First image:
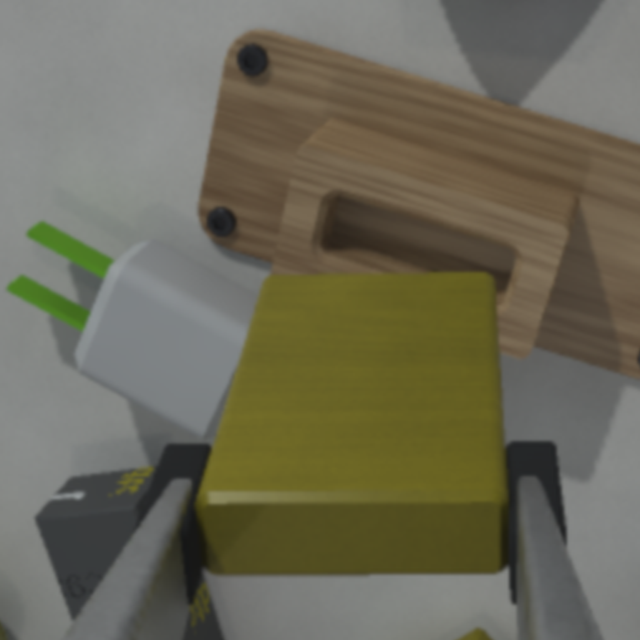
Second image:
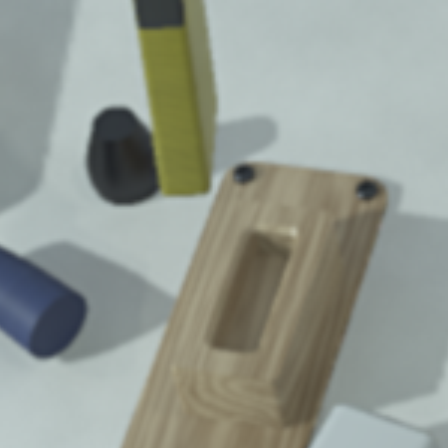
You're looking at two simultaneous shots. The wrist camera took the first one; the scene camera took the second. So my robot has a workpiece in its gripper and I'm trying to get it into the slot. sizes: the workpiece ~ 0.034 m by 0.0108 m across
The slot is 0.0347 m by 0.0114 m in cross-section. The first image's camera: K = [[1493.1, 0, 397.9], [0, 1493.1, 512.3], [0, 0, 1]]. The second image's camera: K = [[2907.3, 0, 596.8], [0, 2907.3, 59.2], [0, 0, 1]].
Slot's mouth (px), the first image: (415, 253)
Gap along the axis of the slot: 46 mm
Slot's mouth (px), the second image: (252, 287)
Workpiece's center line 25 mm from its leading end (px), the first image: (371, 377)
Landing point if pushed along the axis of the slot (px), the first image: (437, 215)
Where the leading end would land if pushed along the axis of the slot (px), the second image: (222, 275)
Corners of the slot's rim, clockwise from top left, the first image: (329, 194), (518, 253), (500, 312), (315, 254)
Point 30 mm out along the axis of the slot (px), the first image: (378, 312)
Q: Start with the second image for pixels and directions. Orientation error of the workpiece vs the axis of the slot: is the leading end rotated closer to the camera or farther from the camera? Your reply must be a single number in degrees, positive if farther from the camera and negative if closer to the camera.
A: -9
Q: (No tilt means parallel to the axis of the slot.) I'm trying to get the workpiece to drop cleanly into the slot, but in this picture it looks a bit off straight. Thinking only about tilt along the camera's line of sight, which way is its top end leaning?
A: Away from the camera
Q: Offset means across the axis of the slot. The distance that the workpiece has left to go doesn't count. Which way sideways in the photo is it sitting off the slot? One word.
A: left
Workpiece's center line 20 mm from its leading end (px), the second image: (180, 78)
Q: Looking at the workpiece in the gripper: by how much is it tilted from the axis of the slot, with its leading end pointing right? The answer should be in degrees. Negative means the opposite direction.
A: -4
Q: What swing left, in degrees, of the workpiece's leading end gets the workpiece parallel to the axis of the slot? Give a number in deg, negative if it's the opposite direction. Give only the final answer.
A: -4
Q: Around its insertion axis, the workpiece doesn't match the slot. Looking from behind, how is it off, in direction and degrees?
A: Counter-clockwise by 15°
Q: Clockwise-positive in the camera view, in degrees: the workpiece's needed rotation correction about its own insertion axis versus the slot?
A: 15°
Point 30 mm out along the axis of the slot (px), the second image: (233, 206)
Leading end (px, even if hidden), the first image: (379, 305)
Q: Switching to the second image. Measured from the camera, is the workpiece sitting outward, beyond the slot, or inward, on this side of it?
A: Outward
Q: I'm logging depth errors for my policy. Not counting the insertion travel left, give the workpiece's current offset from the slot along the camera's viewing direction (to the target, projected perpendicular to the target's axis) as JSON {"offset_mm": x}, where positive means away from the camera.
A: {"offset_mm": 5}
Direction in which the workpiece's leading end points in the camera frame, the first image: [0.03, -0.50, 0.86]
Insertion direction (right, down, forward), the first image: [0.21, -0.46, 0.86]
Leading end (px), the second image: (191, 149)
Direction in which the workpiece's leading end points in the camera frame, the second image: [0.02, 0.78, 0.62]
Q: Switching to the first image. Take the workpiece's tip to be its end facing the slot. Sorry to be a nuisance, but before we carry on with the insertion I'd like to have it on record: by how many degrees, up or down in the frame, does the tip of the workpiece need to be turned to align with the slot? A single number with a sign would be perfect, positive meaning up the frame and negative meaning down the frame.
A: -2°
